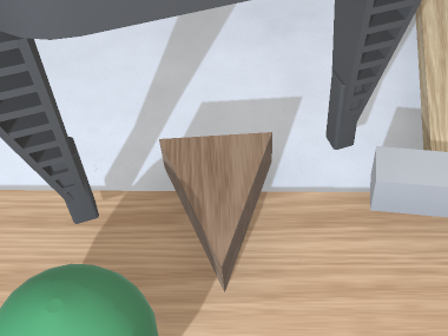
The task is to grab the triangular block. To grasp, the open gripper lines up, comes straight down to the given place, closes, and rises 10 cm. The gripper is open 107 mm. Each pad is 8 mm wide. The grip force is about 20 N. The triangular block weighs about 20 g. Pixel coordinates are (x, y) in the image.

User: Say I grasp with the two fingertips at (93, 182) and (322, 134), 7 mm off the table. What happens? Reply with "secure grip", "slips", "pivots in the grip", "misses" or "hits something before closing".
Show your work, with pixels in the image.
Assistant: Way in: clear.
The fingers overlap it by 12 mm from their tips.
Width at the pads: 48 mm
Once gripped, the pads press on it about 5° from head-on.
Weight: about 20 g
Center of mass: (219, 188), 21 mm horizontally from the middle of where it's gripped
The pads can hold that.
Answer: secure grip
